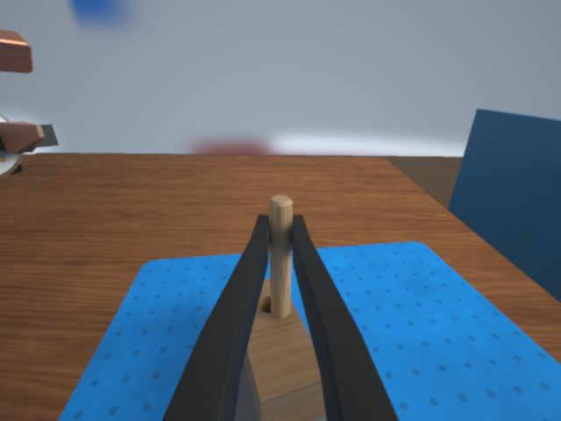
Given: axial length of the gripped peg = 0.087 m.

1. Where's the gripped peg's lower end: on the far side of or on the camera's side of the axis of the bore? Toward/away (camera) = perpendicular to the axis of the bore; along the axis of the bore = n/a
camera's side

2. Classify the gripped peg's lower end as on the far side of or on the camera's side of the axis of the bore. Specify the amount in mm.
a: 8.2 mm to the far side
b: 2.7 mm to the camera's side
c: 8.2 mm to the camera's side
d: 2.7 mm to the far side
c

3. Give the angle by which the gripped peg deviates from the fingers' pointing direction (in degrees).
90°

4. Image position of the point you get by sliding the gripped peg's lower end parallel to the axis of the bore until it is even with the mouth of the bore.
x=280, y=312

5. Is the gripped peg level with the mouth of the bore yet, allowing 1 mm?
yes

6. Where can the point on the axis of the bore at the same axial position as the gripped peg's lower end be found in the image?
x=269, y=304

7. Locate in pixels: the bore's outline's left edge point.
x=258, y=304

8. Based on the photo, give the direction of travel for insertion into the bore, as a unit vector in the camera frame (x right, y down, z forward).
[0.00, 0.90, 0.43]

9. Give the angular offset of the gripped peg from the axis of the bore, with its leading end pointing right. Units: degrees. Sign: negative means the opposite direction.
0

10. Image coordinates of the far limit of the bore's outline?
x=269, y=296

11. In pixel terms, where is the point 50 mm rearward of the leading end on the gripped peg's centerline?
x=280, y=252

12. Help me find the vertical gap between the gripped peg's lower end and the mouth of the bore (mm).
0.2 mm

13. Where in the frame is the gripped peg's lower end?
x=280, y=312

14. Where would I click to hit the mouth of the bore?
x=269, y=304

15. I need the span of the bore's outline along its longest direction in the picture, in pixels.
23 px

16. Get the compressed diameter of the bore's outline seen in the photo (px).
17 px

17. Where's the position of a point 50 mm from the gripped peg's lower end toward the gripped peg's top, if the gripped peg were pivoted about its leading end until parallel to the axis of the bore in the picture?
x=280, y=252
